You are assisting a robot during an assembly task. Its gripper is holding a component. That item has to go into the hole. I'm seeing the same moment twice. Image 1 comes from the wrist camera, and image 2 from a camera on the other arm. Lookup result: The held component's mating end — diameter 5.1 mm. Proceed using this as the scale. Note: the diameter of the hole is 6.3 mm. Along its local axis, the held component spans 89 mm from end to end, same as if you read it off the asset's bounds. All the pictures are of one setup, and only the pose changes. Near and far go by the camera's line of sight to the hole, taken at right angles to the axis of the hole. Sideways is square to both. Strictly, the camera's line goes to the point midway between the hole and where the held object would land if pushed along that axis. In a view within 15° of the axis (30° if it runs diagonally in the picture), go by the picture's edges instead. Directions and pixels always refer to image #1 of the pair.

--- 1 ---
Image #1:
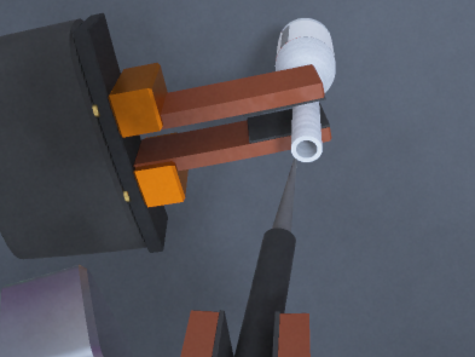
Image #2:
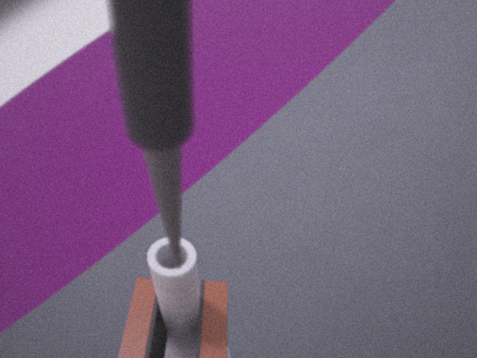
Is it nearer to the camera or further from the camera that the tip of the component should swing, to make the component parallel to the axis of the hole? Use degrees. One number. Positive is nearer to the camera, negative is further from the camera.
-2
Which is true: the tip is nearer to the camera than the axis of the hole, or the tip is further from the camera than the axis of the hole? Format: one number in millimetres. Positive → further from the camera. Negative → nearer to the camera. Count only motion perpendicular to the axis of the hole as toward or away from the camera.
2.4
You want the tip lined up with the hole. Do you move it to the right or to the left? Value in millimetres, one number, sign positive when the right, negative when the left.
3.3
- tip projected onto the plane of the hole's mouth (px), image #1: [295, 156]

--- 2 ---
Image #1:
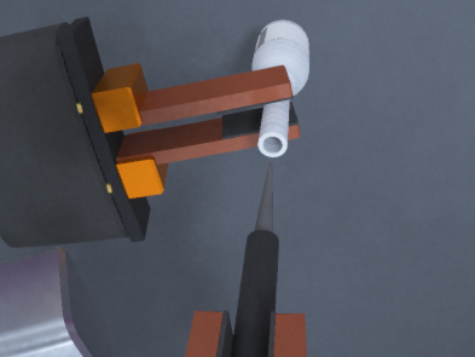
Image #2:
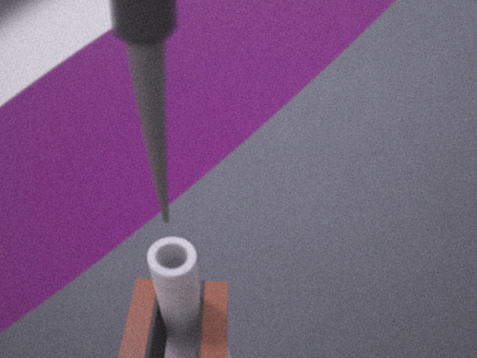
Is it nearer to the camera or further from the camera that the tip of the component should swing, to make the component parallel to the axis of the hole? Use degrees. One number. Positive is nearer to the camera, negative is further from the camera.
0
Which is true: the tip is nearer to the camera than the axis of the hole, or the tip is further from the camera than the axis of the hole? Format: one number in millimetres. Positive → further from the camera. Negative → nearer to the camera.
0.0
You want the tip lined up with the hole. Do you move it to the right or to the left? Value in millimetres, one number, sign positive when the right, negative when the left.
0.0
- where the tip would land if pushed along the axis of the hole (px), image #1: [272, 145]

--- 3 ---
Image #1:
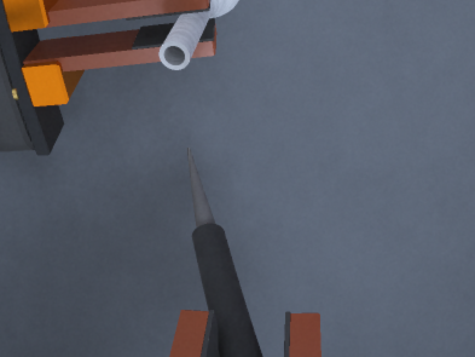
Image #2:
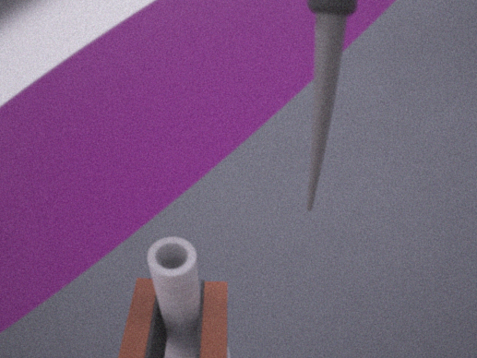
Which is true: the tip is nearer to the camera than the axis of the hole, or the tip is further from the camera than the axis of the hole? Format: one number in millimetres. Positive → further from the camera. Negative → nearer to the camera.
20.4
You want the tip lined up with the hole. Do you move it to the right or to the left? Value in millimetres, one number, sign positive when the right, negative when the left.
-14.0
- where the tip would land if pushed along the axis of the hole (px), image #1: [195, 126]
